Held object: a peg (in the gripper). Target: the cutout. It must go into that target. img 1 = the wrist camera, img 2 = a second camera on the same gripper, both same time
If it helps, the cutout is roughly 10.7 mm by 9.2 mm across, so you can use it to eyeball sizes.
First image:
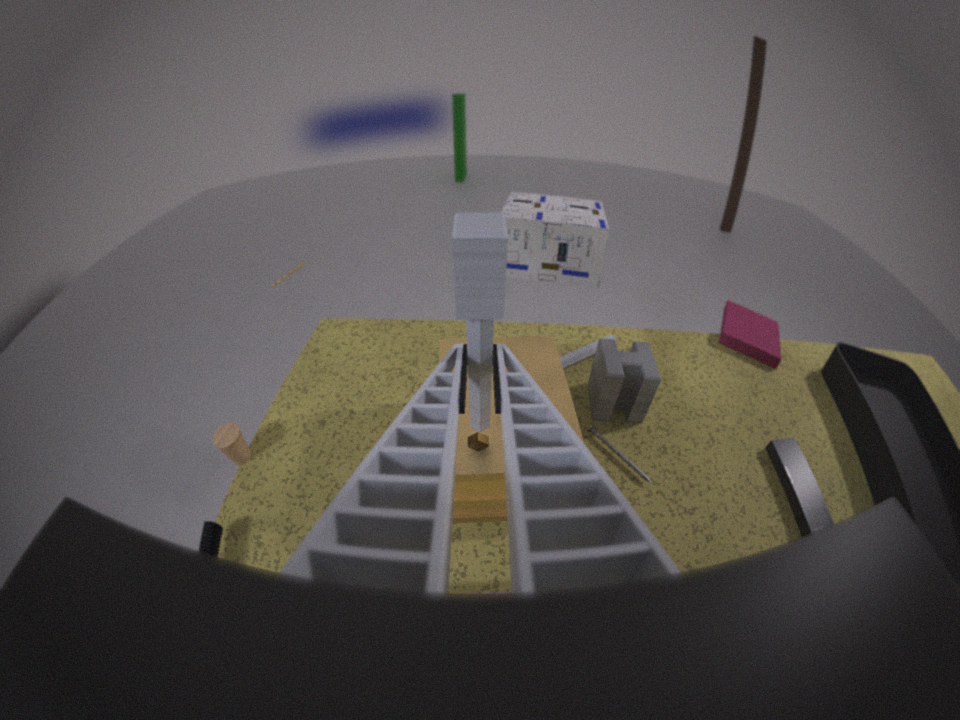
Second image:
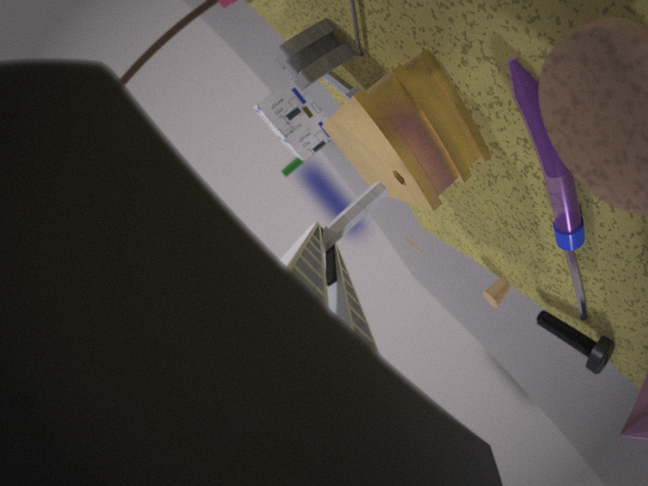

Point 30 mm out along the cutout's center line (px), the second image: (354, 215)
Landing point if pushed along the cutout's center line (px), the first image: (480, 436)
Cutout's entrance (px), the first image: (478, 441)
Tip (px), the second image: (382, 187)

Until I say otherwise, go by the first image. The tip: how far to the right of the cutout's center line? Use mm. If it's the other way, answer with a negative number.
0.8

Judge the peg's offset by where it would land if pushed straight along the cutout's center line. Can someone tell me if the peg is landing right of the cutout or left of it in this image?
It's landing right of it.
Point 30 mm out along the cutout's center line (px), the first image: (477, 393)

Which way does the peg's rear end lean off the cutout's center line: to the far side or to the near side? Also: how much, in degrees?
Near side, 7°

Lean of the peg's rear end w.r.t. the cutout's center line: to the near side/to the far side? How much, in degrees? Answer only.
Near side, 7°

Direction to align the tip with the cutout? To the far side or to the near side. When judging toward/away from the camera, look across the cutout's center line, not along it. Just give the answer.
Near side

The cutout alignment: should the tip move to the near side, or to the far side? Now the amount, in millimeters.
Near side, 2.7 mm
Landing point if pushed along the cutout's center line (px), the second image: (396, 176)
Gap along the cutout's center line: 9.6 mm
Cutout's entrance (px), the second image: (399, 177)
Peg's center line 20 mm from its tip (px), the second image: (354, 213)
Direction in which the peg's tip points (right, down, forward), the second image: [0.74, -0.67, 0.04]
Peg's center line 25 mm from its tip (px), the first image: (479, 385)
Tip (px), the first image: (479, 422)
